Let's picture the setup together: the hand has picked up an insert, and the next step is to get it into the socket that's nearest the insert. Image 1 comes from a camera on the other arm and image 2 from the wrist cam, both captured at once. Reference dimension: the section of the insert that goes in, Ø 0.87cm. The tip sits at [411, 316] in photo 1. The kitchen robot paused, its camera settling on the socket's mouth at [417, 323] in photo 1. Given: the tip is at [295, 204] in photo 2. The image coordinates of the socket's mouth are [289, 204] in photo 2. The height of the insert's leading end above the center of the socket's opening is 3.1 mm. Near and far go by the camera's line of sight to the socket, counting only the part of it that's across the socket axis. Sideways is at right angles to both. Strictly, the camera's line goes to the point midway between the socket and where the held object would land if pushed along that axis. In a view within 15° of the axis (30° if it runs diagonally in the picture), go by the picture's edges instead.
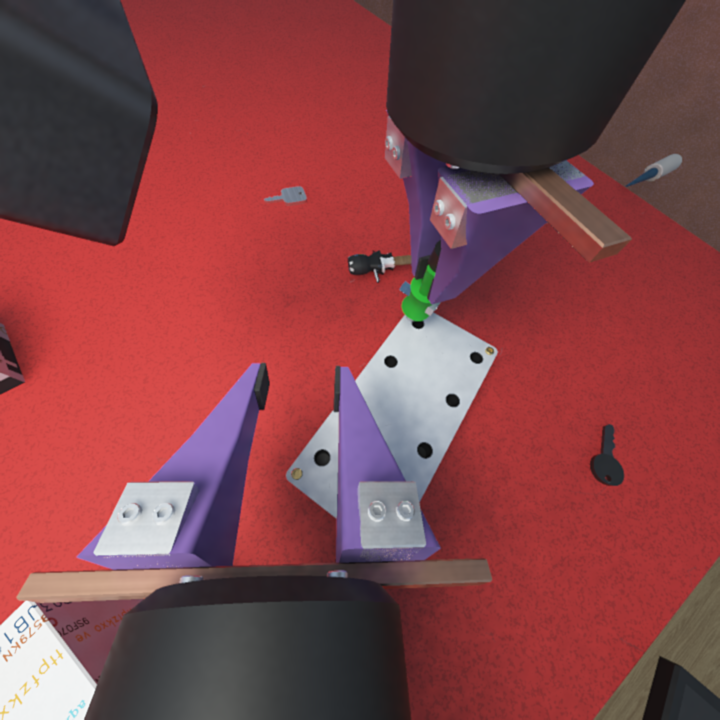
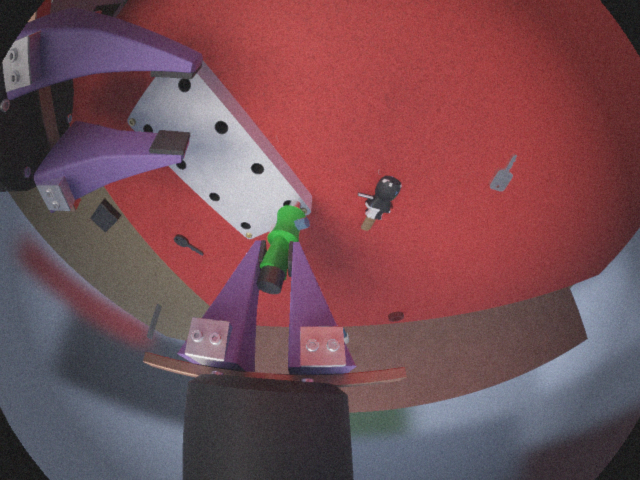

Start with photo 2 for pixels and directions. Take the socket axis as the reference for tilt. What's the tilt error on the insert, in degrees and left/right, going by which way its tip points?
7° right
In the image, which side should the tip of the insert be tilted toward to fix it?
Left
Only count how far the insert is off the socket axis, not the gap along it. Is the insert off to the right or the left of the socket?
It's off to the right.
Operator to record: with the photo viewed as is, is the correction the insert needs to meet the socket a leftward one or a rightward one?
Leftward
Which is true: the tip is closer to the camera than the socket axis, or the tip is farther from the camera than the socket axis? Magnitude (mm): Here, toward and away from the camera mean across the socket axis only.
4.3 mm closer
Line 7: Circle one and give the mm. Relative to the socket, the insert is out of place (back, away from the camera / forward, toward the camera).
Forward, toward the camera, 4.3 mm
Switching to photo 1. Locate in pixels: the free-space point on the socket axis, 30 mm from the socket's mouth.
[429, 298]
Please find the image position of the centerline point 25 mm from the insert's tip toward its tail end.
[421, 298]
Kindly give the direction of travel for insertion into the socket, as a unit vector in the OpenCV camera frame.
[-0.07, 0.44, 0.90]
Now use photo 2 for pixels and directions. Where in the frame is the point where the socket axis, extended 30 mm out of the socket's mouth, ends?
[283, 233]
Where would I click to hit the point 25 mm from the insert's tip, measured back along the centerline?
[287, 227]
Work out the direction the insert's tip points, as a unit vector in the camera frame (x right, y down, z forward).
[0.14, -0.74, 0.66]
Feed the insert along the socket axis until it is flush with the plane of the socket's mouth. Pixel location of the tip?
[296, 201]
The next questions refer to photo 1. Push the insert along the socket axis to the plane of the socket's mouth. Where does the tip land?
[410, 319]
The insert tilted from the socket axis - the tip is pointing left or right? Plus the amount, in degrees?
4° left
